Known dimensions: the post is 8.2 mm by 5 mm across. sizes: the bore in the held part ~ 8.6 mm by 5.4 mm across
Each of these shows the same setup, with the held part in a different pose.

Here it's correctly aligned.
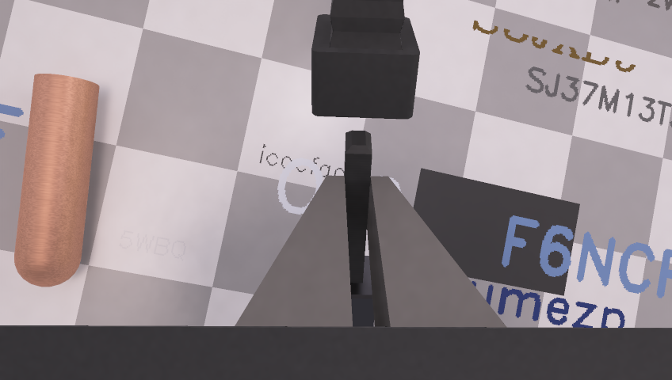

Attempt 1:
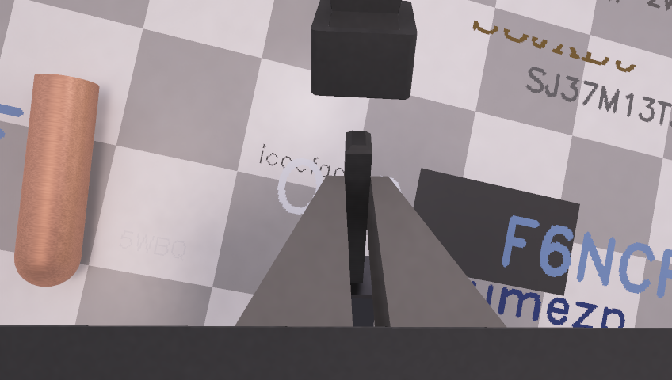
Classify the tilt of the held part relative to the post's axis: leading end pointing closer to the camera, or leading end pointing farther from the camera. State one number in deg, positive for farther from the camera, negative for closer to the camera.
0
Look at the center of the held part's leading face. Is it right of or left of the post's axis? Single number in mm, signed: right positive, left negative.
-0.1
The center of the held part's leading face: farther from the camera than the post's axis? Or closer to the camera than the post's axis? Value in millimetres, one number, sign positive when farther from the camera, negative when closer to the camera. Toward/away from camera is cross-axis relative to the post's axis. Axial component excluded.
3.3
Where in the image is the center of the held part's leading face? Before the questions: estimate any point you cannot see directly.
(361, 75)
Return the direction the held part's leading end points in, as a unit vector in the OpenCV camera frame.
[-0.02, 0.83, 0.56]

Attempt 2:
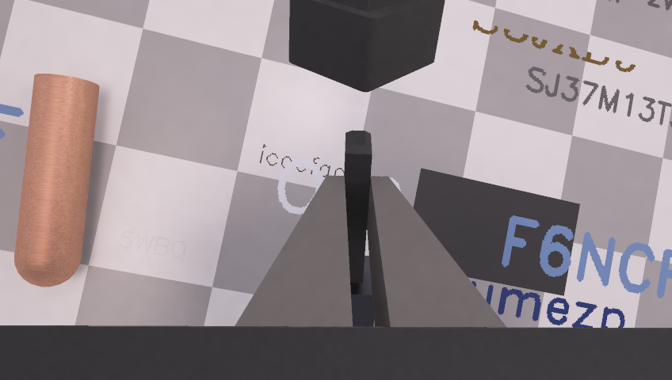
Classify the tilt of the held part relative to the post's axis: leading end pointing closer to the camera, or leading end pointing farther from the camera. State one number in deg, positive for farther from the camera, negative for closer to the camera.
0
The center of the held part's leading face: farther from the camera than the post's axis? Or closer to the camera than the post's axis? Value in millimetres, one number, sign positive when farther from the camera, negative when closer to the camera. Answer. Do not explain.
-2.9
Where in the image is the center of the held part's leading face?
(362, 62)
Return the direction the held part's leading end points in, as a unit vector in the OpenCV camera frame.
[-0.07, 0.82, 0.56]

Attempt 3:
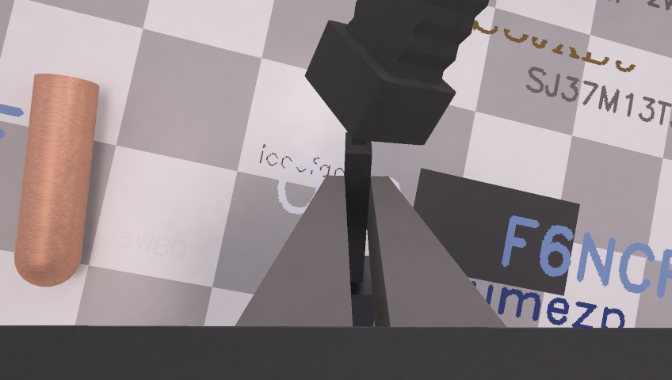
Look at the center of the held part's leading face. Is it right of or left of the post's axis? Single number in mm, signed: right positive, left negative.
0.6
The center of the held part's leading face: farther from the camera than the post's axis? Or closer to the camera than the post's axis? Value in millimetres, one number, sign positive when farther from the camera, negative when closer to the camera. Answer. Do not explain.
-1.5
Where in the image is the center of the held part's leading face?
(363, 110)
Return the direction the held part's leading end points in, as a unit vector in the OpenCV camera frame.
[-0.40, 0.75, 0.53]

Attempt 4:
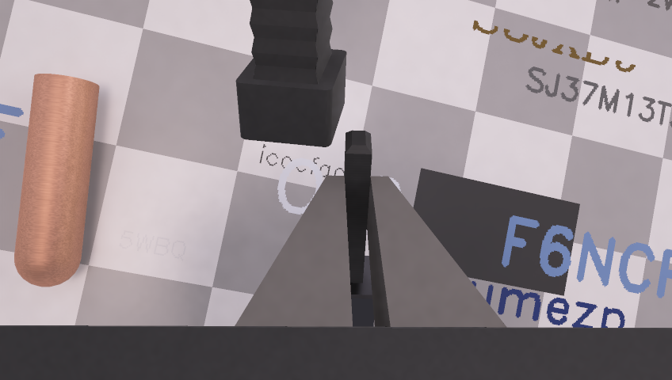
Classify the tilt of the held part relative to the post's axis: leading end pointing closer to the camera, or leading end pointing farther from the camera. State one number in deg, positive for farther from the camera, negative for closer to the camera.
0
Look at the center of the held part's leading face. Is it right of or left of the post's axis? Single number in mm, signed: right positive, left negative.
-12.2
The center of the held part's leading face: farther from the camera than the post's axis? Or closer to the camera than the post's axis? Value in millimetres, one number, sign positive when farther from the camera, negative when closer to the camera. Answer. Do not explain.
4.7
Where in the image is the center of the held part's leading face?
(295, 119)
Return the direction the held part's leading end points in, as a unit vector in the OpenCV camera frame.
[-0.02, 0.83, 0.56]

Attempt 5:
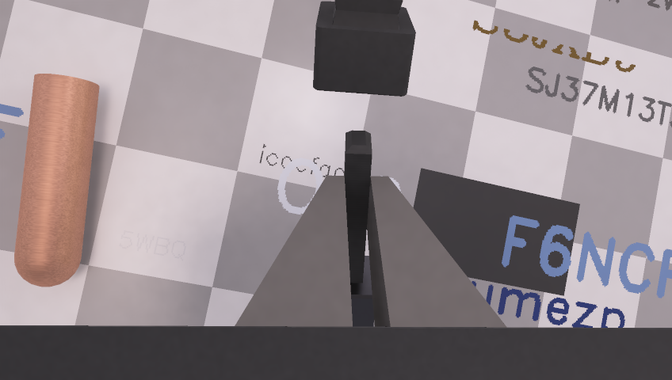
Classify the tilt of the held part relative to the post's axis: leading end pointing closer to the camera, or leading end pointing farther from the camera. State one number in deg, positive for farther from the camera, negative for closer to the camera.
-3
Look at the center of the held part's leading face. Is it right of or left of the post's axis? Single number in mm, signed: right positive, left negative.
-0.6
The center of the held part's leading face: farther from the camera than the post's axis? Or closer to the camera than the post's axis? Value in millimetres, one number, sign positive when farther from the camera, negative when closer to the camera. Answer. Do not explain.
8.0
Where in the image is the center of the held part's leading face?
(359, 74)
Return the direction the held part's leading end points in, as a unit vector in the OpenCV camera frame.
[-0.07, 0.85, 0.52]

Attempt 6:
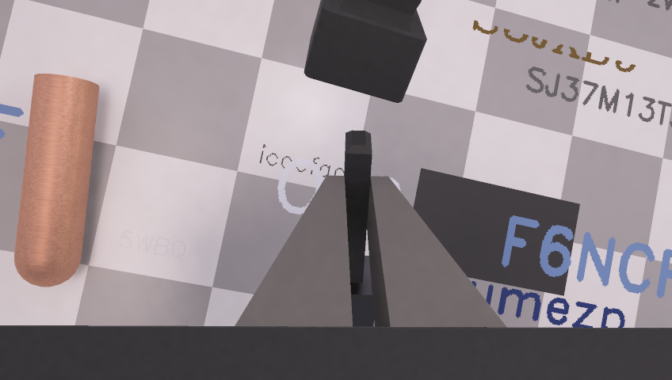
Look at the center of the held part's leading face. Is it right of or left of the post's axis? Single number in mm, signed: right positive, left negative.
-1.7
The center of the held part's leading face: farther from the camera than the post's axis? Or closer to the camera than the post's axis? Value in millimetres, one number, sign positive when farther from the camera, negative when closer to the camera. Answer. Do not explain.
0.8
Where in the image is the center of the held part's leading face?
(353, 67)
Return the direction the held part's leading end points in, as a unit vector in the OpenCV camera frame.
[-0.28, 0.79, 0.55]
